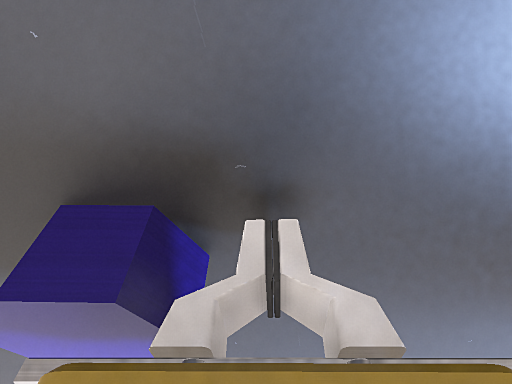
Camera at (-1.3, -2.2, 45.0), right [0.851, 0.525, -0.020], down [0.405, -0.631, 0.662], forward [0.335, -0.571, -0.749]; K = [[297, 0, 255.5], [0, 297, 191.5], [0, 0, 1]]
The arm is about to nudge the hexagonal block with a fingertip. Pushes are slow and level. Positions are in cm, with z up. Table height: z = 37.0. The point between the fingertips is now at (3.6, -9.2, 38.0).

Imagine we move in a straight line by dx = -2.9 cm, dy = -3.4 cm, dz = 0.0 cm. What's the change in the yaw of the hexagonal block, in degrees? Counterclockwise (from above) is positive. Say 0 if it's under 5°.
0
